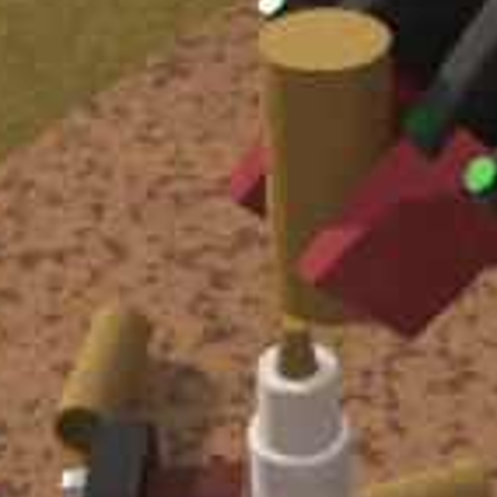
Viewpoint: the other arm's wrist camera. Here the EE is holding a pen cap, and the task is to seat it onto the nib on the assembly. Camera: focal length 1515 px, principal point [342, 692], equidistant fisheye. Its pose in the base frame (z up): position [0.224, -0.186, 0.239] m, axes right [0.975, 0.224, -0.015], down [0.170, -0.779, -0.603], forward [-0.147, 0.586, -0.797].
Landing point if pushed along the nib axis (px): [332, 328]
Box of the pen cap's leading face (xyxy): [273, 256, 389, 327]
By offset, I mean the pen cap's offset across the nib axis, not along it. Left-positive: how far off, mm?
-6 mm
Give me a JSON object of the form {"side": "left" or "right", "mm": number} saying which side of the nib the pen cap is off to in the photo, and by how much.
{"side": "right", "mm": 6}
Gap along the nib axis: 7 mm
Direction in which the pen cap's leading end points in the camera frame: [0.02, 0.60, 0.80]
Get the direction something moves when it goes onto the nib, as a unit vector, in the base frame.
[0.00, 0.00, -1.00]
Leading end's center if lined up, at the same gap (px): [292, 286]
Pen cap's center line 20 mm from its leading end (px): [327, 183]
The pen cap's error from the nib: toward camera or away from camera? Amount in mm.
Toward camera, 2 mm.
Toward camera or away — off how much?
2 mm toward the camera.
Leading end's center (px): [331, 291]
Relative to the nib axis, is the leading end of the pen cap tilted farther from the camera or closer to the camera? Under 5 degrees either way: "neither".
neither
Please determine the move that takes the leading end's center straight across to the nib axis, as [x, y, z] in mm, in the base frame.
[-6.1, 0.0, 0.0]
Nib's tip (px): [294, 323]
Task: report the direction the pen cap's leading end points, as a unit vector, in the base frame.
[0.00, 0.00, -1.00]
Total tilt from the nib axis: 0 degrees
